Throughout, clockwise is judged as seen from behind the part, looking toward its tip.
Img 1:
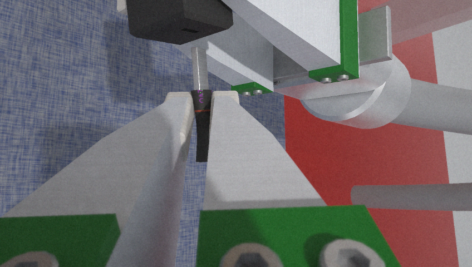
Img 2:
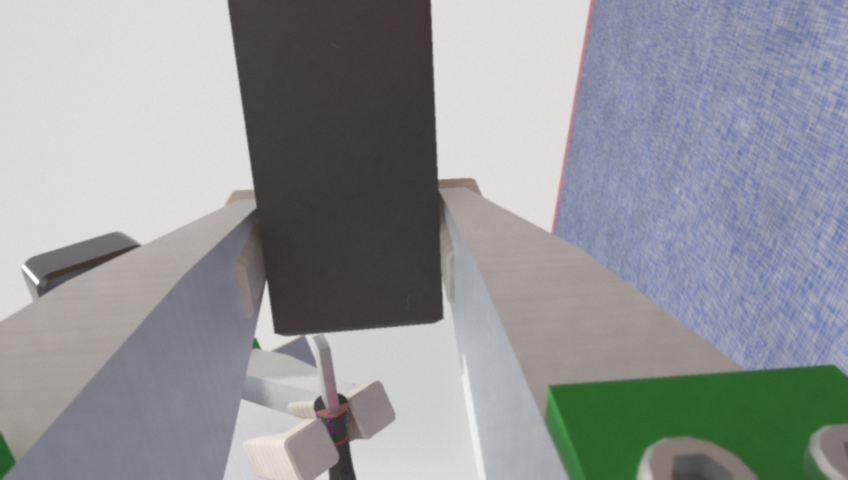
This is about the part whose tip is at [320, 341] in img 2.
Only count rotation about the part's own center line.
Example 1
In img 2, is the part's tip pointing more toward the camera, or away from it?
toward
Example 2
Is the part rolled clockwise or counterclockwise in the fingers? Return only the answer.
counterclockwise
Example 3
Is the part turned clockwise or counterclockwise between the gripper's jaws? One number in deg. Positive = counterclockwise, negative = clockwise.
24
